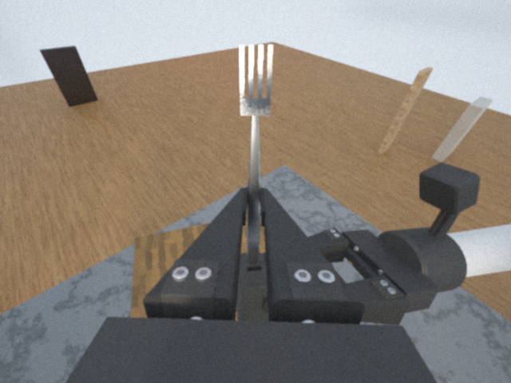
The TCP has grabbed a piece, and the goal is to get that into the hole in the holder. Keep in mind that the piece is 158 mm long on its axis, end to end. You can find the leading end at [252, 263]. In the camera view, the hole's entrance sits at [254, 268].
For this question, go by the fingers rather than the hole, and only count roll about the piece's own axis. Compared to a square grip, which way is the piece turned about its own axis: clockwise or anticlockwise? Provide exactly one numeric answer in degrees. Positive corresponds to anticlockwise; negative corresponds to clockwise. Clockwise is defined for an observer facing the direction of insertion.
0
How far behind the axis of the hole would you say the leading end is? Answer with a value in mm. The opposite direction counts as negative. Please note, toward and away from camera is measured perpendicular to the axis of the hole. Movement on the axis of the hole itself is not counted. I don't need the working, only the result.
4.5
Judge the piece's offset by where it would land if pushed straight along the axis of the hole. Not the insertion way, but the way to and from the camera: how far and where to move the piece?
4.5 mm closer to the camera
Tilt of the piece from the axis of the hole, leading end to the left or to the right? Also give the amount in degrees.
0 degrees
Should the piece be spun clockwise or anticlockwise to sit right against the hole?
anticlockwise
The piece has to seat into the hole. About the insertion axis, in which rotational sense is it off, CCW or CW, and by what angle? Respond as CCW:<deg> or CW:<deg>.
CW:13
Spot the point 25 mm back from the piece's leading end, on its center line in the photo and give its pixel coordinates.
[253, 239]
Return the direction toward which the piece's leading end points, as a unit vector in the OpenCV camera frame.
[0.00, 0.90, 0.43]
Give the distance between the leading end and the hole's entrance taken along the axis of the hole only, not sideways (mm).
1.3
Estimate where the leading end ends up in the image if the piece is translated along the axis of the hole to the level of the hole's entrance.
[252, 264]
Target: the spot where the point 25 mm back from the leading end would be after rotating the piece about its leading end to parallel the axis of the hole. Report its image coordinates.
[253, 239]
